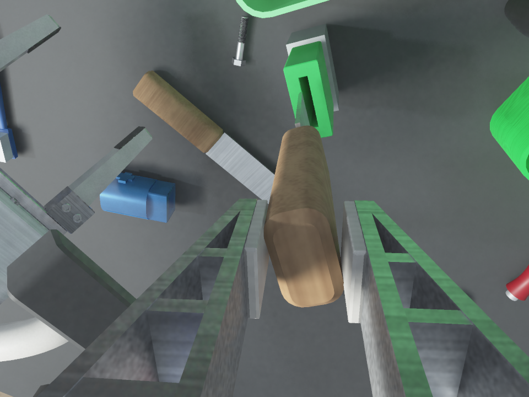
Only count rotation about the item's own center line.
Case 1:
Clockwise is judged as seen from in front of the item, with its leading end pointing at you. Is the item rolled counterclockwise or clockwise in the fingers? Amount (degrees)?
Clockwise, 14°
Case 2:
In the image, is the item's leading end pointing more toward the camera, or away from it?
Away
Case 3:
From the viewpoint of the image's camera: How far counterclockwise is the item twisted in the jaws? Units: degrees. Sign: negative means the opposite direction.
14
